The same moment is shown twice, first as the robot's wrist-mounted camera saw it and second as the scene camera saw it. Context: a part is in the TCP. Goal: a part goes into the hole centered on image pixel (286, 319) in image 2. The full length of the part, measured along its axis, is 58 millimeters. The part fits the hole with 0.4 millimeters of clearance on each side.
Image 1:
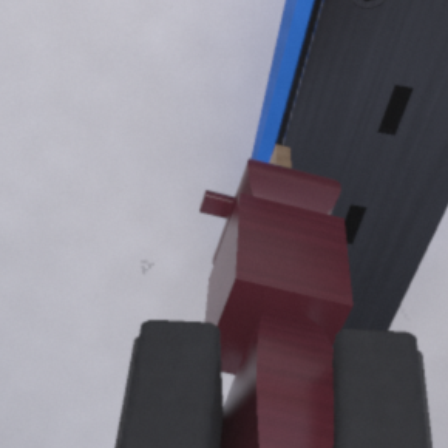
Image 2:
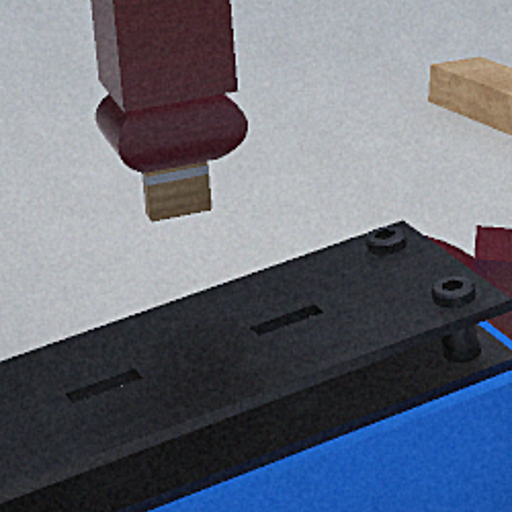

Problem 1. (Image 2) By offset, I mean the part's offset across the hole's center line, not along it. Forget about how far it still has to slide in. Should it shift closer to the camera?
Yes
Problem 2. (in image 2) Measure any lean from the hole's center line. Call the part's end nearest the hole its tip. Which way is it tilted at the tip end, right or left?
left
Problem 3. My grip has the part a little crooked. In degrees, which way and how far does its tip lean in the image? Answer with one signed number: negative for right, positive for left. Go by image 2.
4.9°
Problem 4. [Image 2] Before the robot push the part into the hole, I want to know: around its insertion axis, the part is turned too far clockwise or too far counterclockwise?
Too far clockwise
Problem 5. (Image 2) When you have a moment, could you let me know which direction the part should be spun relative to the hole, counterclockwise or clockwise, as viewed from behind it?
Counterclockwise
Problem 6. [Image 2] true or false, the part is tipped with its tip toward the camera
true
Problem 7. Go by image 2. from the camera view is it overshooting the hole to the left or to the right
to the left
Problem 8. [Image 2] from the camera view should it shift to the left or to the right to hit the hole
to the right
